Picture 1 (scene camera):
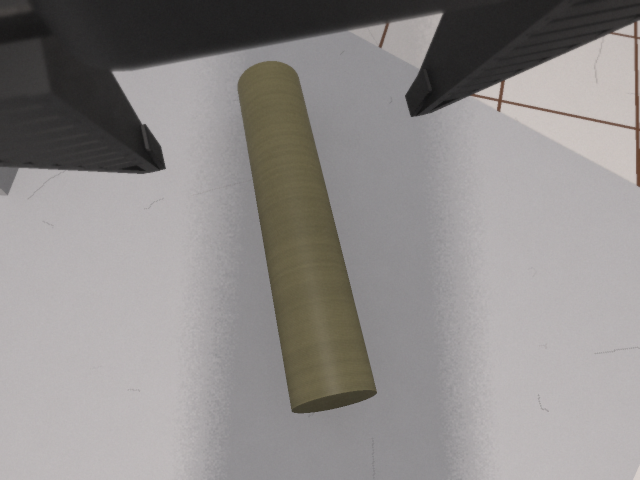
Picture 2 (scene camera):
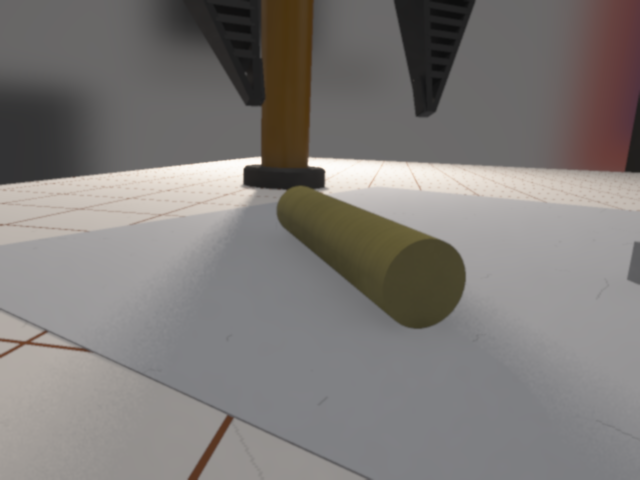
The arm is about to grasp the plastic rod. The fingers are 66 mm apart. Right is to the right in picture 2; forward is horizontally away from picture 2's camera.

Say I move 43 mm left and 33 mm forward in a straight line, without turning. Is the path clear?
Yes.
